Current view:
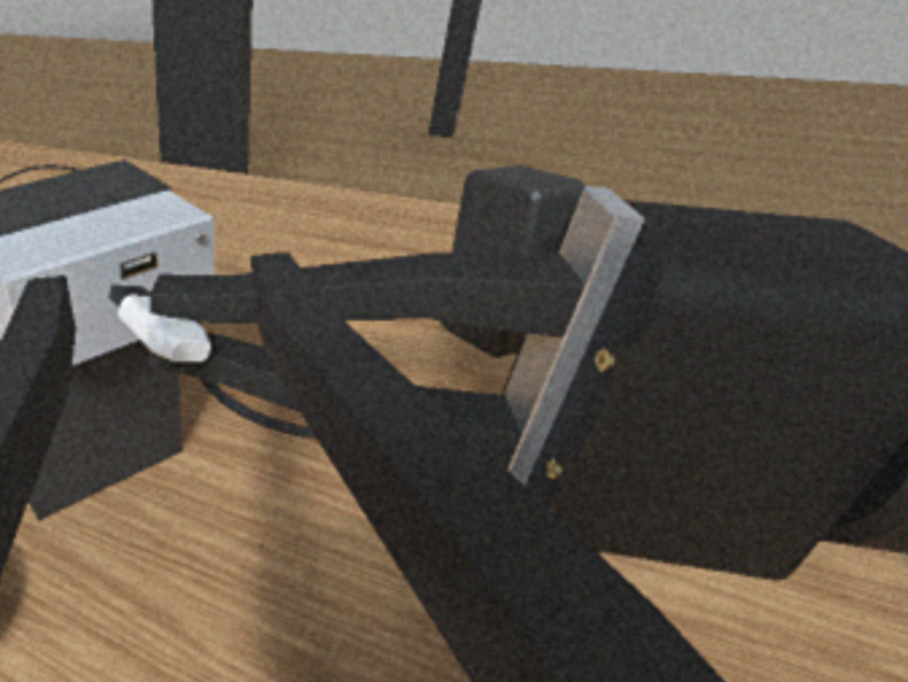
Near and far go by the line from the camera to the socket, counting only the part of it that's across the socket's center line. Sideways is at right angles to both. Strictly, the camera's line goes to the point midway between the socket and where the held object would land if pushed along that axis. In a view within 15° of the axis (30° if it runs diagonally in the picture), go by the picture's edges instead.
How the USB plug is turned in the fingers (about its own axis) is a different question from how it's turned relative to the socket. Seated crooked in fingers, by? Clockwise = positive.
+17°

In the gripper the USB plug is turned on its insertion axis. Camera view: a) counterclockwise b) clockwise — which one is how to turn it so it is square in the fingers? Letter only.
a

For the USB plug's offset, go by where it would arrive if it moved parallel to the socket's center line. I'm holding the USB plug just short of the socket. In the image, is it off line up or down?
down

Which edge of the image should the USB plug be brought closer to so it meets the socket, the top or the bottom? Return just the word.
top

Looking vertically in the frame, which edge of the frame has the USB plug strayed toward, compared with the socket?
The bottom edge

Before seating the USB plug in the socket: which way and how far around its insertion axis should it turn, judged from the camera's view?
counterclockwise 22°

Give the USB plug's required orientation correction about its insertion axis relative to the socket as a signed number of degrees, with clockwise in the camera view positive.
-22°

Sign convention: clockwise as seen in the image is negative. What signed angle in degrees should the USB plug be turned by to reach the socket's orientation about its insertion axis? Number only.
22
